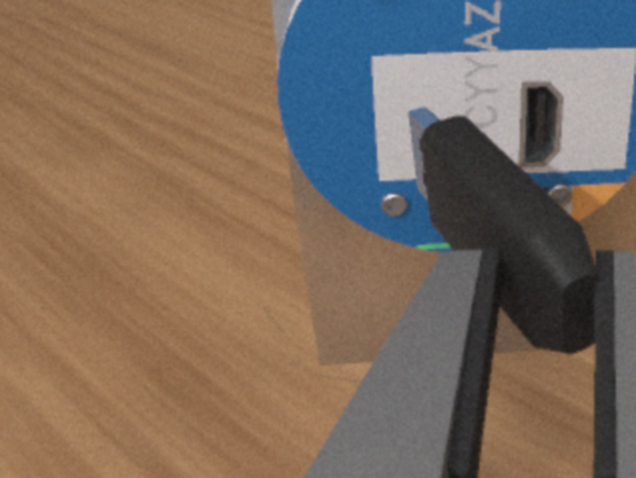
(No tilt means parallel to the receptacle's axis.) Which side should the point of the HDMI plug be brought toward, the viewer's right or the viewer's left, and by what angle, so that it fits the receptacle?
The viewer's right, 21°
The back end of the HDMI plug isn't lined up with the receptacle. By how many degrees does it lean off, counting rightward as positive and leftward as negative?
+21°
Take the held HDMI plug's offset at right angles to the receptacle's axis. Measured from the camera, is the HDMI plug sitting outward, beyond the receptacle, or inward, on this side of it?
Inward
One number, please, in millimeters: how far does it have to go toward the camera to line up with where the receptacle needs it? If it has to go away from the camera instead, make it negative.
-7 mm
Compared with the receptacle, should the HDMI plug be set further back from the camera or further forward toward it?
Further back
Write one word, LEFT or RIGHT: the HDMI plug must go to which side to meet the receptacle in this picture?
RIGHT
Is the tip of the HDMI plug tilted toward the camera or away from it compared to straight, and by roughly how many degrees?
Toward the camera, 2°
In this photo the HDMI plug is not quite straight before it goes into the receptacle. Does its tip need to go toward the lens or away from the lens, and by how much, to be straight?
Away from the lens, 2°
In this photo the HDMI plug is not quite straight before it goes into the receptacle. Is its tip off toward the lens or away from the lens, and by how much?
Toward the lens, 2°
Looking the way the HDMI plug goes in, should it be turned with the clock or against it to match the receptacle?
With it
